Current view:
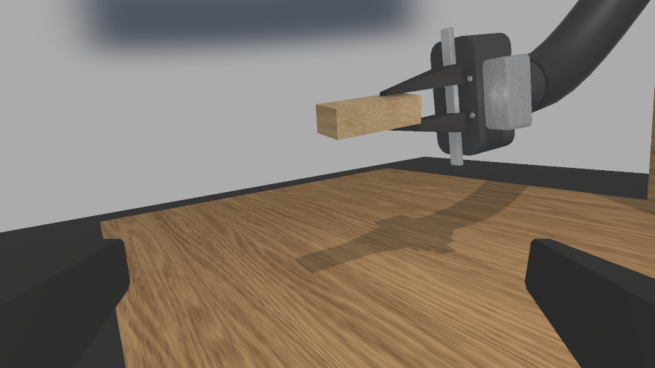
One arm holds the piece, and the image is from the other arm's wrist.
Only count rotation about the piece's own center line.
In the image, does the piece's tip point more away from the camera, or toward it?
Toward

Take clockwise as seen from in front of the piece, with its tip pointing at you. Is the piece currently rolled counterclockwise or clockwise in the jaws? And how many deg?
Clockwise, 9 degrees

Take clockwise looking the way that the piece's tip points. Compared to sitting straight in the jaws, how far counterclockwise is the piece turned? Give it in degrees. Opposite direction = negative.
+9

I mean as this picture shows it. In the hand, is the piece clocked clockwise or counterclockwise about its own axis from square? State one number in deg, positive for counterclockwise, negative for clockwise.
-9
